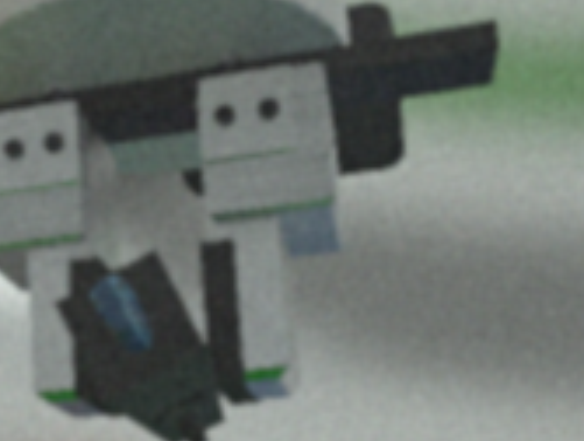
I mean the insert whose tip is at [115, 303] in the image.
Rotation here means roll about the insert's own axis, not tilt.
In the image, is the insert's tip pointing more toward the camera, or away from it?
toward
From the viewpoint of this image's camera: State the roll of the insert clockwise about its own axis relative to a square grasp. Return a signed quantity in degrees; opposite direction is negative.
-23
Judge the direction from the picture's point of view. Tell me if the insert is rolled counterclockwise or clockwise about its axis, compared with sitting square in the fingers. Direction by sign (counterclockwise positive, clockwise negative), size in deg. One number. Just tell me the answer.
23
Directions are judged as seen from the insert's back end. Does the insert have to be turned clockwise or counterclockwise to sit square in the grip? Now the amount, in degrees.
23° counterclockwise
